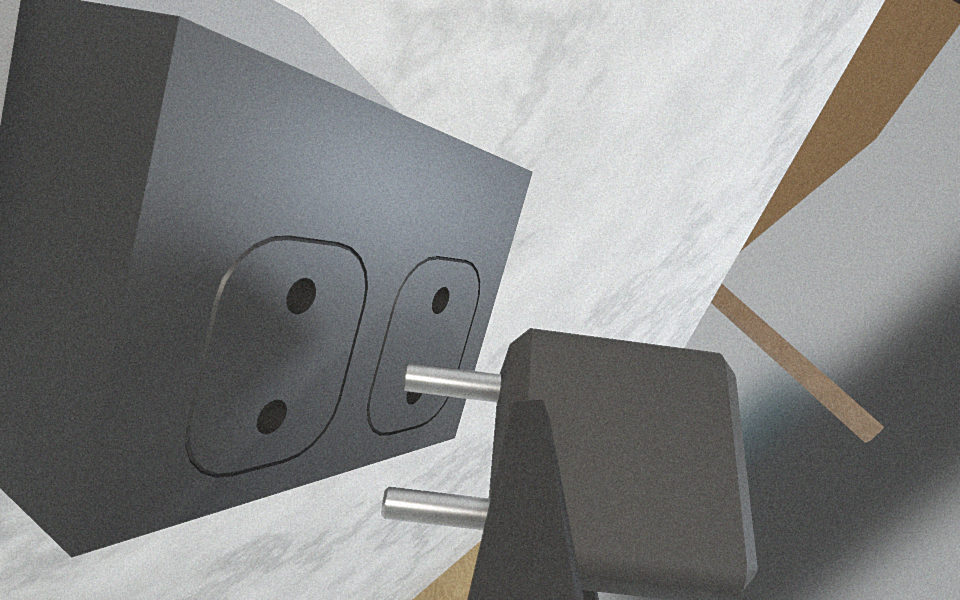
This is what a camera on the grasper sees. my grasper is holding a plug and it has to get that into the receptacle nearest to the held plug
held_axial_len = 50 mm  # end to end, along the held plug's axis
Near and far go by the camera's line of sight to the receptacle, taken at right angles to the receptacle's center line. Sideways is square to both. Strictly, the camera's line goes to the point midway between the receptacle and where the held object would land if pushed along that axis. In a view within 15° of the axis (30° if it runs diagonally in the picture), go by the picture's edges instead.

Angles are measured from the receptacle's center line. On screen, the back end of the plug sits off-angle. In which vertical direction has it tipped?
Up

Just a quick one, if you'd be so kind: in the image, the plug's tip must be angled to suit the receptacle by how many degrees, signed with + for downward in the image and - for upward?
-21°

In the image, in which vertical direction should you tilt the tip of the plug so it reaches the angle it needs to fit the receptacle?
Up

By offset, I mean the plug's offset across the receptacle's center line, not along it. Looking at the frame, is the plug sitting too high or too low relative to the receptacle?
Too low

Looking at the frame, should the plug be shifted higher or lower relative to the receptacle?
Higher

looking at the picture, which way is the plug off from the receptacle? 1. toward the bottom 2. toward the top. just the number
1

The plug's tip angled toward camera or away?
toward

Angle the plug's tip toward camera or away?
away

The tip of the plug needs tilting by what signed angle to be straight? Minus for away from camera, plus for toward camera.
-28°

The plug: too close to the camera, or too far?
Too far
